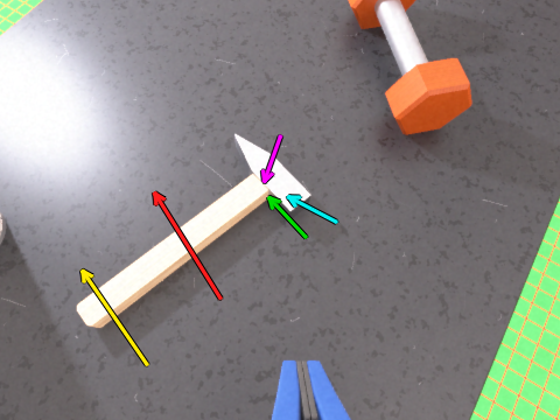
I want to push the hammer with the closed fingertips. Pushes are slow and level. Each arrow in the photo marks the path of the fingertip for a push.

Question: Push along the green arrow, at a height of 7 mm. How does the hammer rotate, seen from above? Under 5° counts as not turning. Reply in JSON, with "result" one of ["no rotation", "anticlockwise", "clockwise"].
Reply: {"result": "no rotation"}
